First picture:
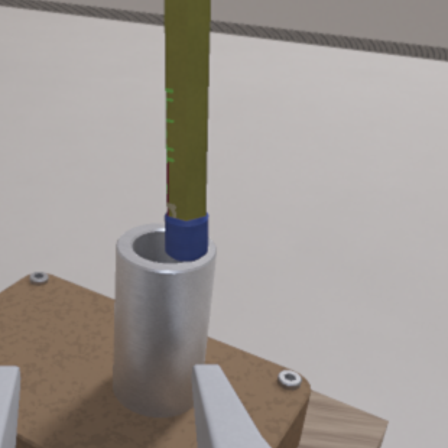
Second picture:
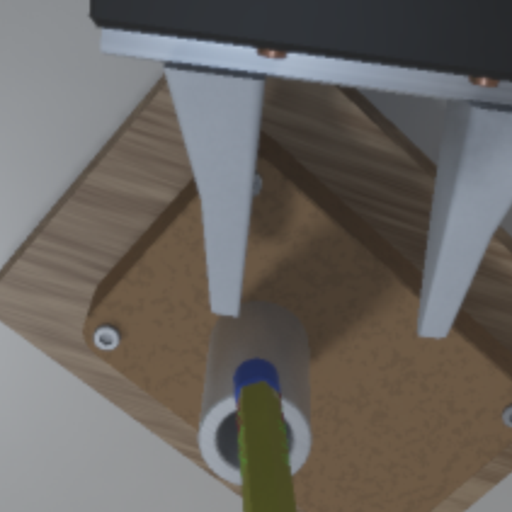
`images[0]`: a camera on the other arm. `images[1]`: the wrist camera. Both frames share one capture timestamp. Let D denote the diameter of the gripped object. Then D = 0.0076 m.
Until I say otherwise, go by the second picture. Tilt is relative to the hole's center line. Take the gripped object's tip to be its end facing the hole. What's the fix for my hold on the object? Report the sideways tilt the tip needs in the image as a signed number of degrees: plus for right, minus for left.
4°

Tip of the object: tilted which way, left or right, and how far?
4° to the left

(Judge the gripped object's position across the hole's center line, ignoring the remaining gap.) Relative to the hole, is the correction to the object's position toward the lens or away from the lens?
Away from the lens

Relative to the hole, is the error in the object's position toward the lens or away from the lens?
Toward the lens

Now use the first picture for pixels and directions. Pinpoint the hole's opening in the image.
x=166, y=245

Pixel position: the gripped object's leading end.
x=186, y=254

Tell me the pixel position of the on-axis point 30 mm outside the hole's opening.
x=176, y=101

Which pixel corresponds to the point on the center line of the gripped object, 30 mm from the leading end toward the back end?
x=187, y=85

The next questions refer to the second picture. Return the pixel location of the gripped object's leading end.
x=255, y=375

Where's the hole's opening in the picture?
x=254, y=441

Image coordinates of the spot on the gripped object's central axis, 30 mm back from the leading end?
x=265, y=472

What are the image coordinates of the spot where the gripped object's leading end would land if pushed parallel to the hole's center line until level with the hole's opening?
x=256, y=352

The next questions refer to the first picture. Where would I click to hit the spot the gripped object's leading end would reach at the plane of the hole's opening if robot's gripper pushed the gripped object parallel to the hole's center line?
x=183, y=293
